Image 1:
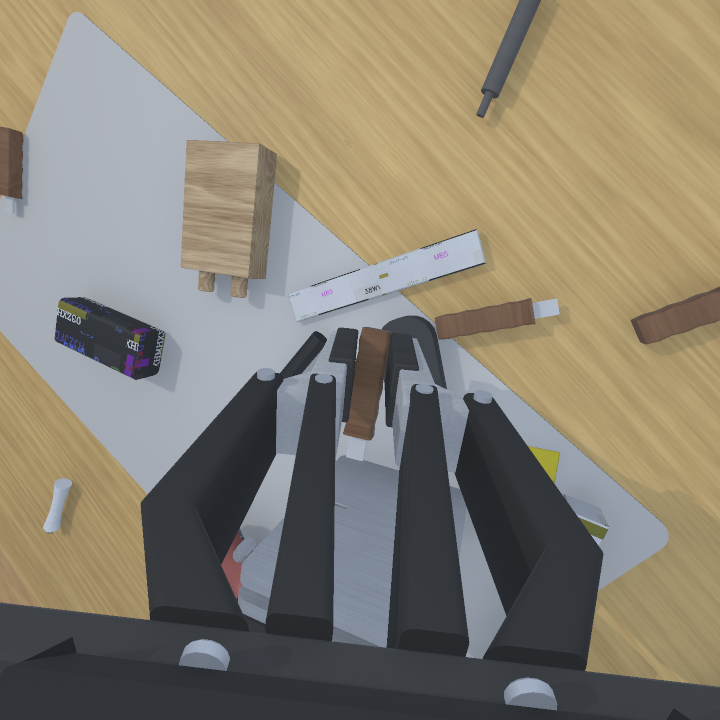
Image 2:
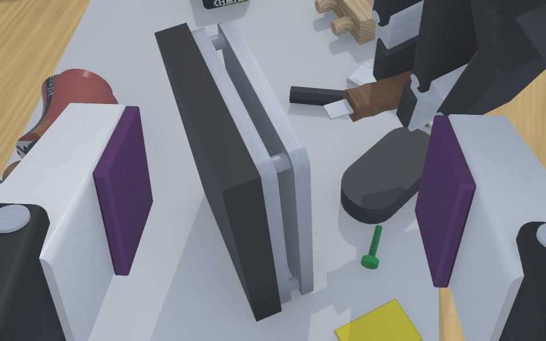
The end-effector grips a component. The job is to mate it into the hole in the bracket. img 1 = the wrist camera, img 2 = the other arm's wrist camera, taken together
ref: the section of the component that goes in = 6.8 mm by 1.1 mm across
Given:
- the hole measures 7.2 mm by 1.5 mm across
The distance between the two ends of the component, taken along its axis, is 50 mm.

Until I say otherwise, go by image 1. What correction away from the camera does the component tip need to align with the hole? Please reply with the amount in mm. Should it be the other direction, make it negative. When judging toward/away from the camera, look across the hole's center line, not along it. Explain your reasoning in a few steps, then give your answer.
Image 1: tip at (354, 458), hole at (338, 505)
Image 2: tip at (326, 112), hole at (259, 138)
Let g be the gap along the axis, d the offset away from image 1's camera, and s the offset to the right in image 1
s ≈ 3.2 mm
In image 1 it looks 17.3 mm out along the axis: 0.84 g + 0.54 d - 0.01 s = 17.3
In image 2 it looks 27.7 mm out along the axis: 0.99 g - 0.15 d + 0.06 s = 27.7
Solving: g = 26.4 mm, d = -9.0 mm
=> 9.0
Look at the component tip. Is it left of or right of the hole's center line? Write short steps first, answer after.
Tip at (354, 458), hole at (338, 505)
Gap along the axis ≈ 26.5 mm
Pushed straight in, it lands at (344, 519)
Its miss has a component of 7.9 px right
Scale that way ≈ 2.46 px/mm
Offset = 7.9 / 2.46 = 3.2 mm
=> Right
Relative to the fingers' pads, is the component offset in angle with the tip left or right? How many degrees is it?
Left, 4°
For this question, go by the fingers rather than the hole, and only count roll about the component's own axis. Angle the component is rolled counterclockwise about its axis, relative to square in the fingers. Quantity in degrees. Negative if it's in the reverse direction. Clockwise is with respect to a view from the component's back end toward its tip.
-12
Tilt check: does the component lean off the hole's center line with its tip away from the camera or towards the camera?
Towards
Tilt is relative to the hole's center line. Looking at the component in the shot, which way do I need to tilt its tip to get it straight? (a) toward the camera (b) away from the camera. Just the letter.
b
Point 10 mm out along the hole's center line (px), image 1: (342, 483)
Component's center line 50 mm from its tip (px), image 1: (377, 329)
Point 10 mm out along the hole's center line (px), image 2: (282, 130)
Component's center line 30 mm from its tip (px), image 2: (394, 92)
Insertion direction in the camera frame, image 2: [-0.92, 0.35, -0.16]
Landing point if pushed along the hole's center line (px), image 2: (262, 135)
